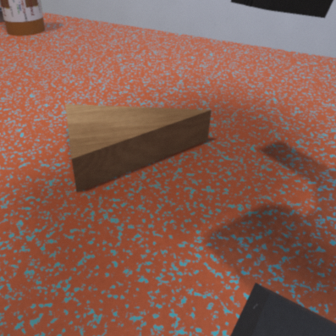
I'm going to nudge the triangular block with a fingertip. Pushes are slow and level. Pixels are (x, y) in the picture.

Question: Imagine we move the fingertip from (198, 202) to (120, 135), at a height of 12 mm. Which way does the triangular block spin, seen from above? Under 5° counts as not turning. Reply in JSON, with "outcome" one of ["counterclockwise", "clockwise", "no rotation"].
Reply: {"outcome": "no rotation"}
